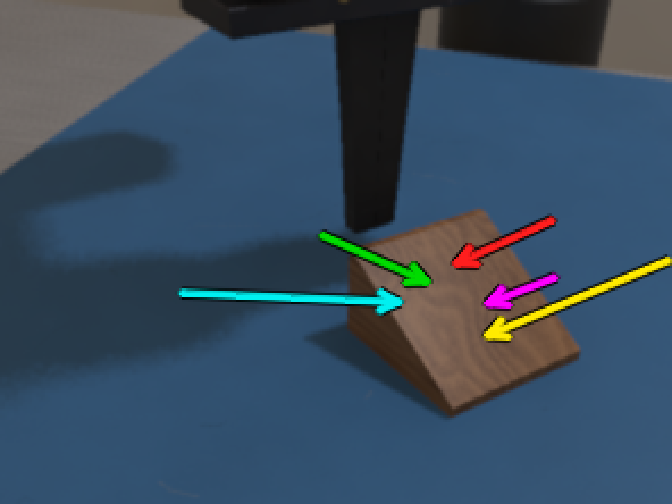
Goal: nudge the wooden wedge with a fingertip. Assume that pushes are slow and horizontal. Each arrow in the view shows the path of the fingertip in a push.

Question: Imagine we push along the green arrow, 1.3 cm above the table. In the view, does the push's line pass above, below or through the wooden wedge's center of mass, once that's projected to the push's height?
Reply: Through it

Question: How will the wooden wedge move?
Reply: It slides along with almost no turn.
